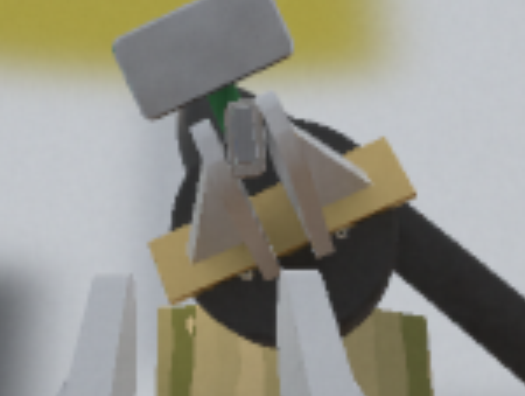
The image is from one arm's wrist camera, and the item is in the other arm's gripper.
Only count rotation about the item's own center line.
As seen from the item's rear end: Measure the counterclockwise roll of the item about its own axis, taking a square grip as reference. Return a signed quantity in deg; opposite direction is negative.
+19
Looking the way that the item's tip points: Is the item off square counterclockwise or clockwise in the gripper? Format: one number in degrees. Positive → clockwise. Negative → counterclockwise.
-19
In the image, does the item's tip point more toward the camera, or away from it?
toward
